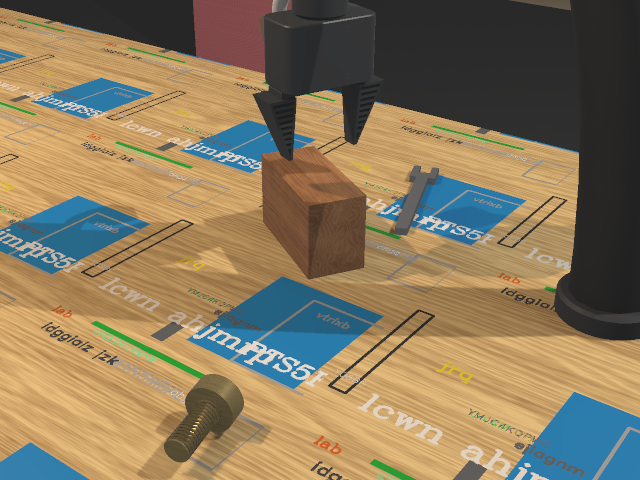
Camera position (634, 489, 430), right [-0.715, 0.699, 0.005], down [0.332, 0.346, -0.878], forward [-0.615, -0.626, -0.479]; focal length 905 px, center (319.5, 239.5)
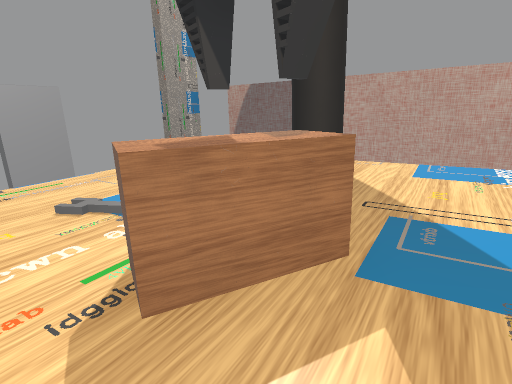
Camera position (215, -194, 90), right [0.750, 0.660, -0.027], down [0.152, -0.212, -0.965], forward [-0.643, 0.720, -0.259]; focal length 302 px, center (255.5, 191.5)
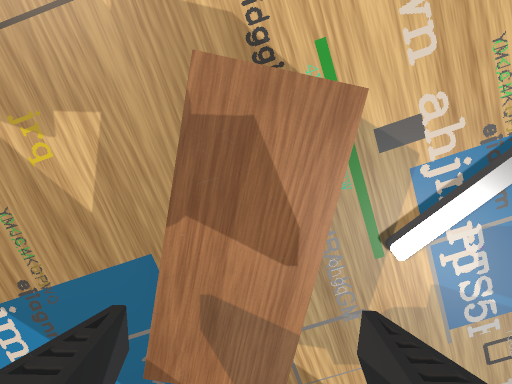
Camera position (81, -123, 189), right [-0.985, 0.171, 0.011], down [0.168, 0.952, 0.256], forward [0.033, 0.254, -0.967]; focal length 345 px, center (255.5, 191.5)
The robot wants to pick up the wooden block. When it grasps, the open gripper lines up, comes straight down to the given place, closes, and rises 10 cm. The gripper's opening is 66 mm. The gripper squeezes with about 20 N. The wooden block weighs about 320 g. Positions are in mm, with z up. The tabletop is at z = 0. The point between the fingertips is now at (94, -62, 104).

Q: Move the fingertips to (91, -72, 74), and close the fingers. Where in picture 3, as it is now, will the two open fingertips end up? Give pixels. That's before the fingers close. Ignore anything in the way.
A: (157, 248) and (340, 252)

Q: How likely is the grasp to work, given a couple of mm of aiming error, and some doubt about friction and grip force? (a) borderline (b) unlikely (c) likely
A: a

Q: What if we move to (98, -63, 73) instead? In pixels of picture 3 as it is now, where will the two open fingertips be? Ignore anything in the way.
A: (147, 272) and (324, 277)
